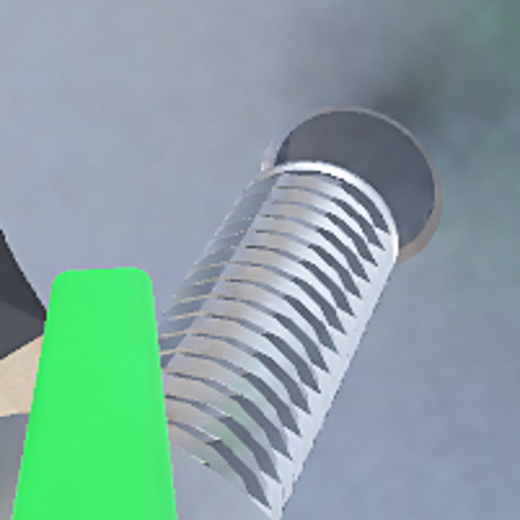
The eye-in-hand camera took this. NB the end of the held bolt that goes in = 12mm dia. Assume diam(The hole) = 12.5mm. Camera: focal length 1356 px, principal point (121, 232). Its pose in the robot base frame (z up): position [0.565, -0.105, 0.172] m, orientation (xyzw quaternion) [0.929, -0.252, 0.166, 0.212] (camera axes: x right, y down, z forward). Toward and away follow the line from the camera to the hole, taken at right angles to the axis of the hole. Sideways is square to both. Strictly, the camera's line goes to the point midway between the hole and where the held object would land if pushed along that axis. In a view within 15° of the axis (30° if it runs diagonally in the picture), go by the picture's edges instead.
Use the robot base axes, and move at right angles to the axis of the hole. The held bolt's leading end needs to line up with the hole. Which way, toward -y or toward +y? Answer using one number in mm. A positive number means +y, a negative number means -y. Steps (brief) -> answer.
Move to the right ≈ 0.5 mm, along [0.41, -0.67, 0.62]
Move away from the viewer ≈ 1.1 mm, along [-0.54, -0.73, -0.43]
y: 0.5 × -0.67 + 1.1 × -0.73 = -1.1 mm
So: -1.1

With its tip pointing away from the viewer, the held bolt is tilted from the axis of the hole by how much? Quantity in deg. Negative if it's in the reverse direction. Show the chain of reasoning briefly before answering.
If it were straight, the held bolt would be seen about 34° from end-on
It's seen about 35° from end-on
Its tail end leans 35 - 34 = 1° away from the viewer, so its tip points toward the viewer
So: -1

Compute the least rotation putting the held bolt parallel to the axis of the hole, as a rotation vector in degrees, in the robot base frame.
[-1, 0, -1]

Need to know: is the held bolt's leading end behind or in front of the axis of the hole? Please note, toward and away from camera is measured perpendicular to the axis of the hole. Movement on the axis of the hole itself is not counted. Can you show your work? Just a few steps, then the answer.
Tip at (317, 231), hole at (349, 190)
Gap along the axis ≈ 8.5 mm
Pushed straight in, it lands at (349, 177)
Its miss has a component of 12.0 px toward the viewer
Scale that way ≈ 11.45 px/mm
Offset = 12.0 / 11.45 = 1.0 mm
So: In front

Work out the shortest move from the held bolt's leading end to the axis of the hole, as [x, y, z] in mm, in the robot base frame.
[-0.4, -1.1, -0.1]

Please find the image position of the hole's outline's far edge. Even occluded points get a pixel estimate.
(315, 249)

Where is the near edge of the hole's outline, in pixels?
(386, 127)

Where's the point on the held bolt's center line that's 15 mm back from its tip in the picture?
(249, 353)

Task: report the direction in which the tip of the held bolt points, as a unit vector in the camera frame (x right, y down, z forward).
[0.39, -0.50, 0.77]

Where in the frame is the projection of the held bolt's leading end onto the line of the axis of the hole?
(317, 245)
